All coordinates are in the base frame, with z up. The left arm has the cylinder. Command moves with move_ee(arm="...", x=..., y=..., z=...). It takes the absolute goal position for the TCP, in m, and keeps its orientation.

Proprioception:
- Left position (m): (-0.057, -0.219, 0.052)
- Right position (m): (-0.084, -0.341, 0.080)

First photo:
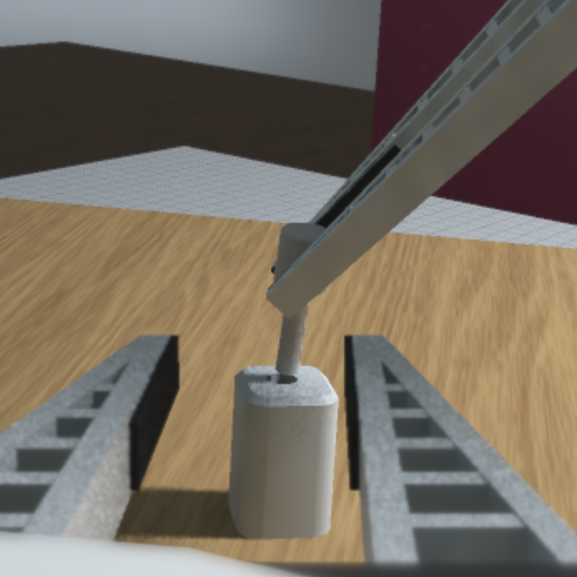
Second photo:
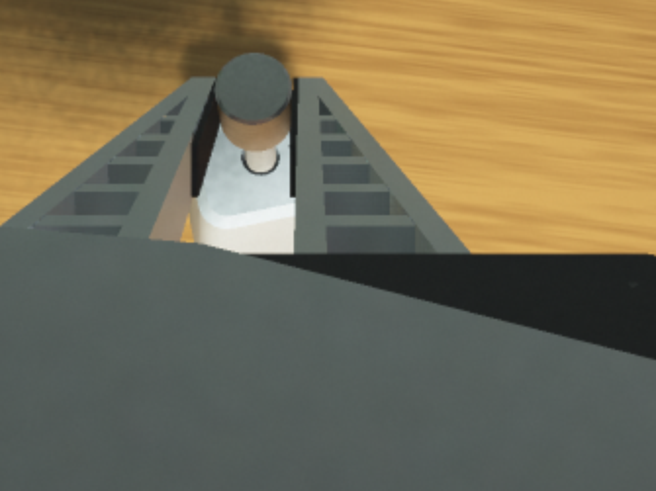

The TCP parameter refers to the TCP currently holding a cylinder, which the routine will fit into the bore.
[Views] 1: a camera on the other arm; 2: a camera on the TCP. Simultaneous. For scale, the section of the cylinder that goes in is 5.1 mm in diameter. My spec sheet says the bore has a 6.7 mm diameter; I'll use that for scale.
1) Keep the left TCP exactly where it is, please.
move_ee(arm="left", x=-0.057, y=-0.219, z=0.052)
